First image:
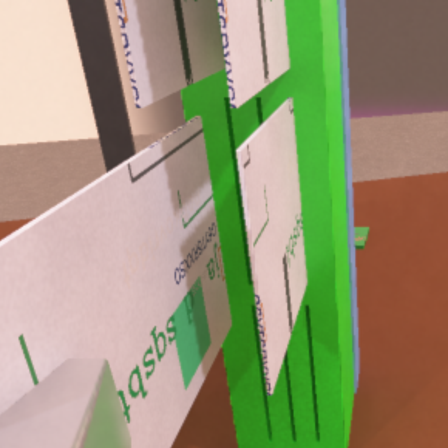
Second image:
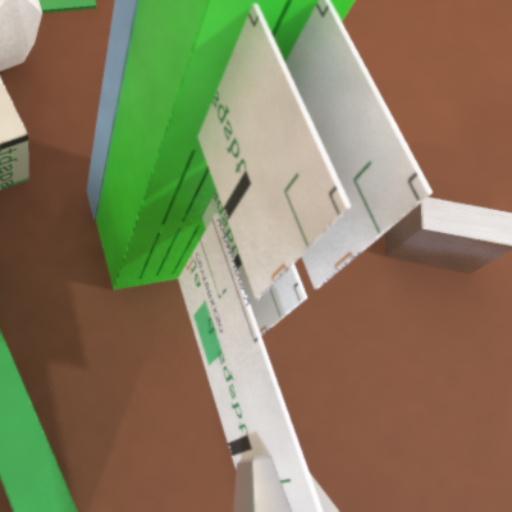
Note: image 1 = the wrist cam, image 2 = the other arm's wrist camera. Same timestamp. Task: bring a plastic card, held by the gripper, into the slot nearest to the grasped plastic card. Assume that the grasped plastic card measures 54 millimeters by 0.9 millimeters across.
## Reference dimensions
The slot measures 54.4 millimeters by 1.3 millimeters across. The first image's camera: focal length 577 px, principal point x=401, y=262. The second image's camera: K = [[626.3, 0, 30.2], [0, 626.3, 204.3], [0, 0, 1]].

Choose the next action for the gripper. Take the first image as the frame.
It's lined up and straight, so push it straight in.
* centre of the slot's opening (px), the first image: x=239, y=197
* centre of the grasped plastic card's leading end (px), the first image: x=216, y=228
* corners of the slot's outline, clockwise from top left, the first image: x=224, y=101, x=229, y=101, x=252, y=281, x=248, y=281
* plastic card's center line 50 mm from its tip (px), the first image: x=127, y=344
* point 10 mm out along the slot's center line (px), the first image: x=229, y=210
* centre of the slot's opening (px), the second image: x=176, y=191
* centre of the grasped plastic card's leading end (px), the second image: x=195, y=249
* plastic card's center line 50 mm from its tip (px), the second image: x=245, y=402
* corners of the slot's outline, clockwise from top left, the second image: x=191, y=152, x=195, y=151, x=164, y=223, x=161, y=223
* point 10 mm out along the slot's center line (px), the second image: x=184, y=216
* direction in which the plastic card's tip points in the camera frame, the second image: [-0.18, -0.88, 0.45]
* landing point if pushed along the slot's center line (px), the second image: x=176, y=191
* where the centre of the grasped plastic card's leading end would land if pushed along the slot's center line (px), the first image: x=239, y=197

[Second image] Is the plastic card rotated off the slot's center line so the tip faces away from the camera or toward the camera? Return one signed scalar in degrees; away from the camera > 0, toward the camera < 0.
0
